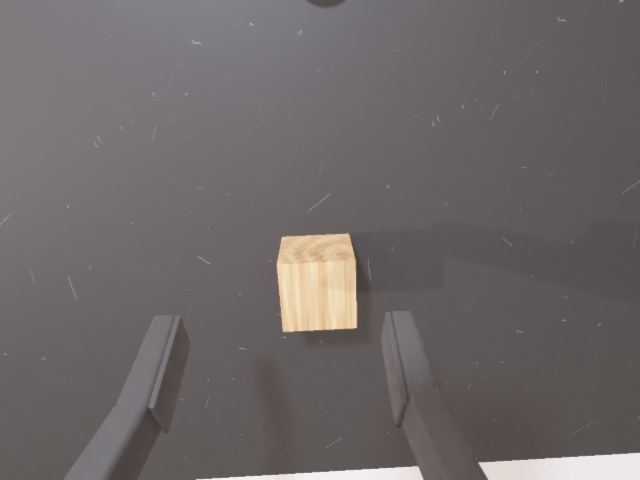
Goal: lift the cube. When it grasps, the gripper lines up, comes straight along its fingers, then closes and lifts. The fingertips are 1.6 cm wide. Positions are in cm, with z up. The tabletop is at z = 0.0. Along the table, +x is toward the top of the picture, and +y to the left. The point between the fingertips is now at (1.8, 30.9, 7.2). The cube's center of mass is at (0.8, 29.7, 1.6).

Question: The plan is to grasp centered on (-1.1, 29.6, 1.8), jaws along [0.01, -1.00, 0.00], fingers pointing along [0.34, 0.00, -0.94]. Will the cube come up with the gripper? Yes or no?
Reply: Yes
